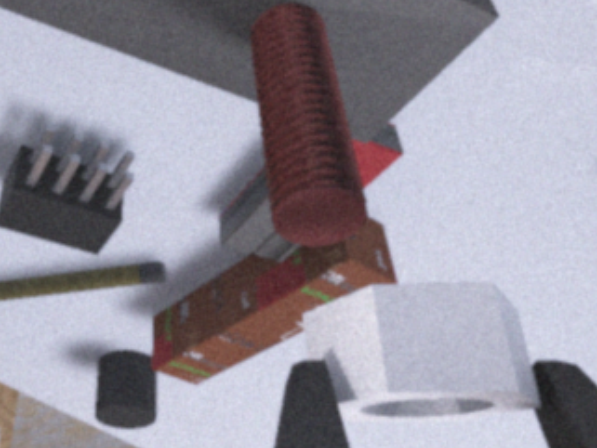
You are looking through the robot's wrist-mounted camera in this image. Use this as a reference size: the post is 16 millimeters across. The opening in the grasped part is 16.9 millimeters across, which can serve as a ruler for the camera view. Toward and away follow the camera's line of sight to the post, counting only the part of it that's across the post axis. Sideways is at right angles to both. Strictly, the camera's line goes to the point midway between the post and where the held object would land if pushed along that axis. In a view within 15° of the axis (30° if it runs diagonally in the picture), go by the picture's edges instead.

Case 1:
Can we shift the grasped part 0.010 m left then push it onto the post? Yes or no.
No. Tilt the grasped part's rear end 3° right and 13° toward the camera, pivoting on its leading end. Then make that move, and slide it straight on.

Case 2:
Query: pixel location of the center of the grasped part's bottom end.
[407, 310]

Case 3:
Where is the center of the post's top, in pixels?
[320, 220]

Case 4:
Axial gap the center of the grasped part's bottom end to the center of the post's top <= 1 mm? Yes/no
no

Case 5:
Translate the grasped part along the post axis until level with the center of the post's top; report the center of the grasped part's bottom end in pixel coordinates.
[381, 208]
